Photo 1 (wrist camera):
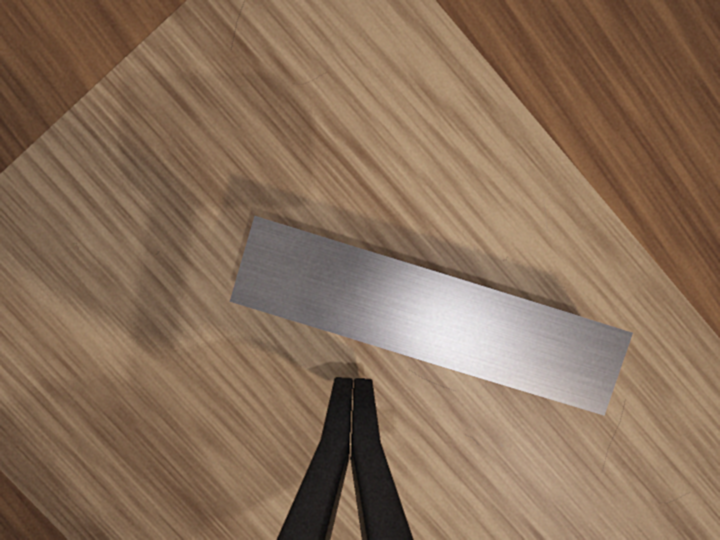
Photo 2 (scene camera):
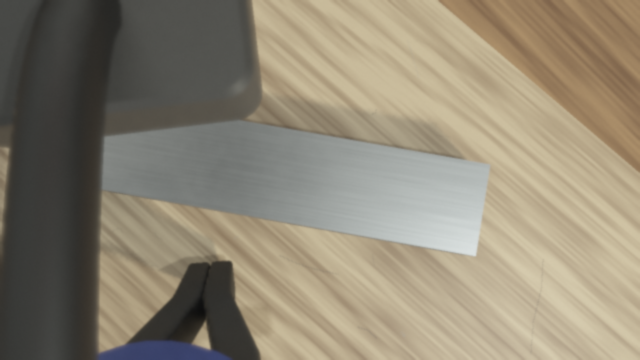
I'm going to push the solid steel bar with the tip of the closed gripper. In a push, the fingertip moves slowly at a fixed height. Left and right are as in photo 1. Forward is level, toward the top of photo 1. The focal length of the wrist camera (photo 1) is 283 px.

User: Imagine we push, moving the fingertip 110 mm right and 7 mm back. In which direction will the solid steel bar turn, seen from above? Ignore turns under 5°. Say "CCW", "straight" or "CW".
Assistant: straight

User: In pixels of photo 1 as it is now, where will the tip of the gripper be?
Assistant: (612, 405)
